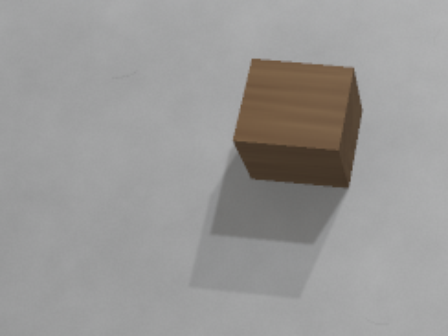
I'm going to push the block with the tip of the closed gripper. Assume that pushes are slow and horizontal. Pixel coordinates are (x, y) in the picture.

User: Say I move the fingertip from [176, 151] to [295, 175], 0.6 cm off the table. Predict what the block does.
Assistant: It slides, and turns counterclockwise by about 45° (seen from above).
